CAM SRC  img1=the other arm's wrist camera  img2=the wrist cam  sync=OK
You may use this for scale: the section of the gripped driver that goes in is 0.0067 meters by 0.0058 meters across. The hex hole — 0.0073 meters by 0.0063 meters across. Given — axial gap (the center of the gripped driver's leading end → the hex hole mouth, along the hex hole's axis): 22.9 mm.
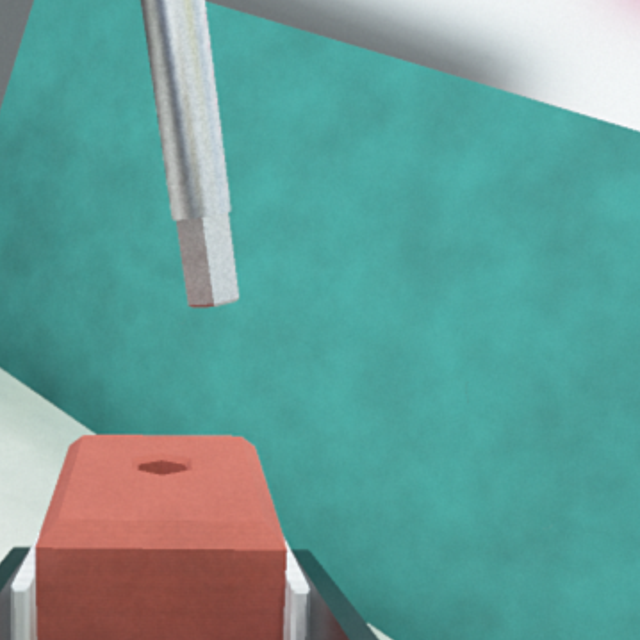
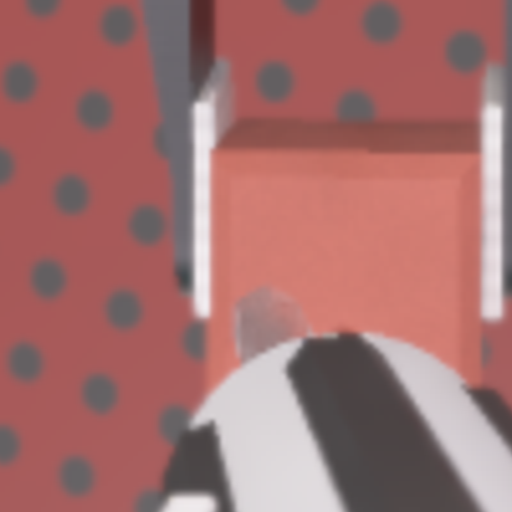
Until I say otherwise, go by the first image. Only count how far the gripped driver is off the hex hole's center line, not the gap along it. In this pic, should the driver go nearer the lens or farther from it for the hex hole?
Farther

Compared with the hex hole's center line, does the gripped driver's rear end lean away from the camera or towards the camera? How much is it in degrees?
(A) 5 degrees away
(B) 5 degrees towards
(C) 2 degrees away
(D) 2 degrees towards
D

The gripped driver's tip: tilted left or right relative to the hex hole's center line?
Right
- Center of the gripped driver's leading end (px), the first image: (213, 302)
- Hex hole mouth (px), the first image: (162, 463)
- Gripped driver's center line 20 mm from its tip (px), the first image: (188, 122)
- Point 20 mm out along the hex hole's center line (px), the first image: (163, 313)
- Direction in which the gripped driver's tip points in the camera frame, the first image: [0.15, 0.95, 0.28]
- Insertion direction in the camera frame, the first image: [-0.01, 0.97, 0.26]
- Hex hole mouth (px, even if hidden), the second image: (343, 369)
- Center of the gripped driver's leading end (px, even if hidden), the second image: (265, 318)
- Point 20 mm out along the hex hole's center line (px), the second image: (329, 414)
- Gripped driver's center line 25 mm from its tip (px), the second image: (286, 368)
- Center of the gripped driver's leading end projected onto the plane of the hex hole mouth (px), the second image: (286, 275)
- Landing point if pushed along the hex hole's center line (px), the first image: (208, 489)

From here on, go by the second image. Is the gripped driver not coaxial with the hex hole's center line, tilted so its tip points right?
No
